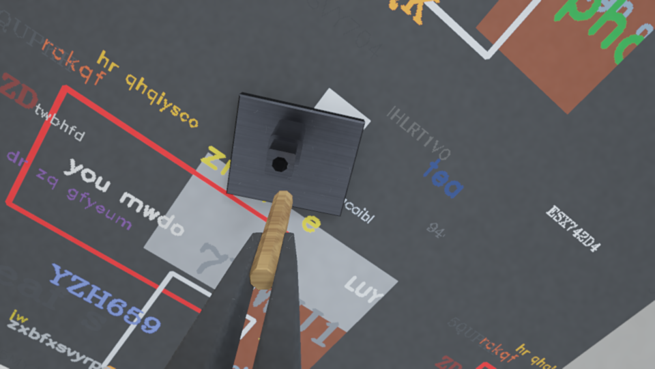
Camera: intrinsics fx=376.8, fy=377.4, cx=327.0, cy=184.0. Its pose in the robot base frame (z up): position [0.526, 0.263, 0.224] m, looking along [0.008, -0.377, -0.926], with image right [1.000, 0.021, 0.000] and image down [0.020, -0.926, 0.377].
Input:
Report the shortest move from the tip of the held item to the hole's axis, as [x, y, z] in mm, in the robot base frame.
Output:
[-4.8, 3.7, 0.0]
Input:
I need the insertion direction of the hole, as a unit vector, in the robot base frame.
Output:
[0.00, 0.00, -1.00]
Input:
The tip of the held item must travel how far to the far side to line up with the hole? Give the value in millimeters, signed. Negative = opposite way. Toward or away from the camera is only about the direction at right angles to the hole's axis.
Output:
-2.1
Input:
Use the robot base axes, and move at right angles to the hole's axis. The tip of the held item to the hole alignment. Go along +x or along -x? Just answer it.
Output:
-x
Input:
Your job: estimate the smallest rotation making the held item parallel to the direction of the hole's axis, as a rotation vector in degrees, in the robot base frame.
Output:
[0, 0, 0]
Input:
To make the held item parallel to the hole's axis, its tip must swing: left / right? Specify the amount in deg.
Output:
0°
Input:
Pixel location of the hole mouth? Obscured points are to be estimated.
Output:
(279, 164)
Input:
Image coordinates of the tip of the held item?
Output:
(283, 198)
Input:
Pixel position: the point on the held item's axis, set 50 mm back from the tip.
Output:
(263, 277)
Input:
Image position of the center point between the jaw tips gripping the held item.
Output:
(274, 240)
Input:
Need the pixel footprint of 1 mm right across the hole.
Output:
2.2
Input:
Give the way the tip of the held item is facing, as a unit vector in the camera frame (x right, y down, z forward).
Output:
[0.00, -0.38, 0.93]
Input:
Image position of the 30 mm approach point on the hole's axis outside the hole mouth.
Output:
(270, 190)
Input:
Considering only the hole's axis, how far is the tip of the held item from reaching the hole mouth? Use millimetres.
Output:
29.4 mm
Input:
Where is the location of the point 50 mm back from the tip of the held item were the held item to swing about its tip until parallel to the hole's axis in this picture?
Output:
(263, 277)
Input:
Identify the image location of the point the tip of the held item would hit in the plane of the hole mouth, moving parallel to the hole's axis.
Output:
(290, 172)
